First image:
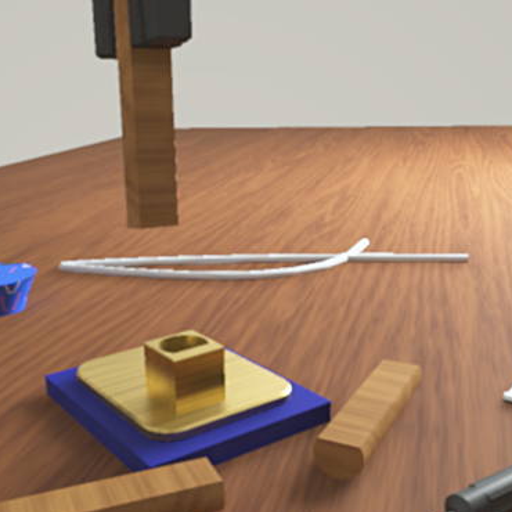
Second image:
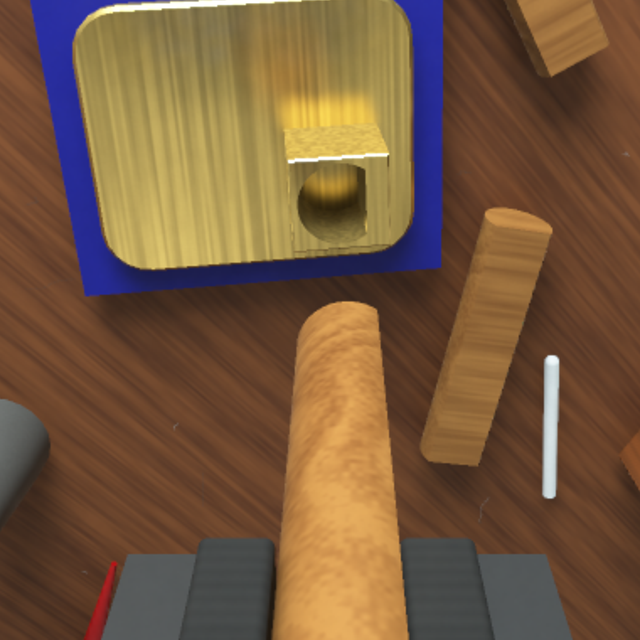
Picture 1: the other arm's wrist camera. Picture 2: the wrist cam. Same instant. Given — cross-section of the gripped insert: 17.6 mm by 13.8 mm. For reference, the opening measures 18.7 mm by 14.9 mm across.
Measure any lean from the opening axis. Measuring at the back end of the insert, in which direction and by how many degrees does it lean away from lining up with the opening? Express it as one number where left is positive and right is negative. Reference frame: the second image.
+4°
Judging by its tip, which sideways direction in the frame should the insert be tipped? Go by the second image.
Left
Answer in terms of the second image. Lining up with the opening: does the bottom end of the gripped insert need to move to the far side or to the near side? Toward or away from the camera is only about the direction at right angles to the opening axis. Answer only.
near side
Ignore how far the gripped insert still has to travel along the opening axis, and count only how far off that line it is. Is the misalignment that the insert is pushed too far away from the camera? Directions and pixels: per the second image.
Yes
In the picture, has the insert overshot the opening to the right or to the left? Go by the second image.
It has overshot to the left.
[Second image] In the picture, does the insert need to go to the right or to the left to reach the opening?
It needs to go to the right.
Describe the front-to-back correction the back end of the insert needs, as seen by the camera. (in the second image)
Leaning away from the camera
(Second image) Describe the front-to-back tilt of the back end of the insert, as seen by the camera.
Leaning toward the camera
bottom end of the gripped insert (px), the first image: (153, 226)
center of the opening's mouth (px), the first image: (183, 344)
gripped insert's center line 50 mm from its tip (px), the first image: (145, 70)
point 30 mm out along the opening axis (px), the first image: (180, 264)
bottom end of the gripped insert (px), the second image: (347, 347)
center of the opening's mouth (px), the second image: (340, 204)
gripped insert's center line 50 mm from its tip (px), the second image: (352, 548)
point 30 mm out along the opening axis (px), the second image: (355, 266)
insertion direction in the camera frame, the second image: [-0.09, -0.42, 0.91]
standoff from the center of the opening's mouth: 44 mm
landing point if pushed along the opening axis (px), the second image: (327, 239)
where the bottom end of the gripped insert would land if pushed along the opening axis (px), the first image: (159, 346)
